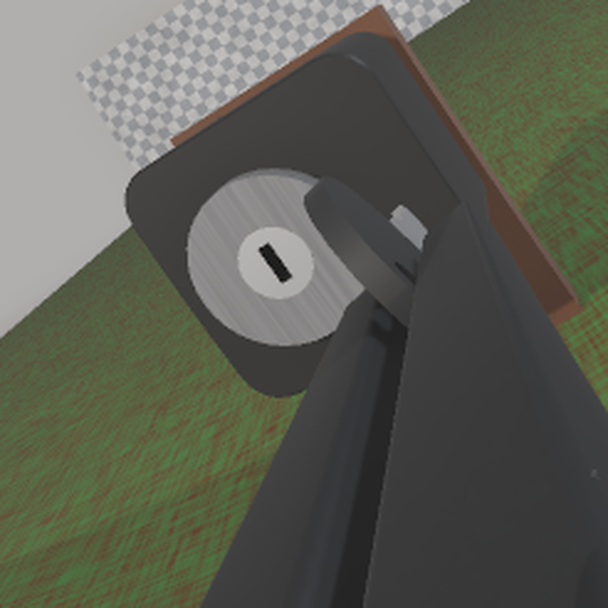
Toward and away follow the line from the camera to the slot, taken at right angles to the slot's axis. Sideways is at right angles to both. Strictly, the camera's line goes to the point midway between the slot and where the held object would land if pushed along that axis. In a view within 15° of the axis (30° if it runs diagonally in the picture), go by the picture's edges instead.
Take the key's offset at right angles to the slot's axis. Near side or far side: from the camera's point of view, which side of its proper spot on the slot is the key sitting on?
Near side

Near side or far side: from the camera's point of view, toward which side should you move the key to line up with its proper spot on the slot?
Far side

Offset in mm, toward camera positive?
18.0 mm

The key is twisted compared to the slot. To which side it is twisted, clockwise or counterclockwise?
Counterclockwise

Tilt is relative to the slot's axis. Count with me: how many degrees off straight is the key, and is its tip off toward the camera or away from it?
9 degrees, away from the camera.

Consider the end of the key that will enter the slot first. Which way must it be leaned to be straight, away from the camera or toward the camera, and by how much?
Toward the camera, 9°

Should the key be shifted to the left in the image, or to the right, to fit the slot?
It should be shifted to the left.

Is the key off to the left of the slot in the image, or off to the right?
It's off to the right.

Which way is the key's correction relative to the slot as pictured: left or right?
Left
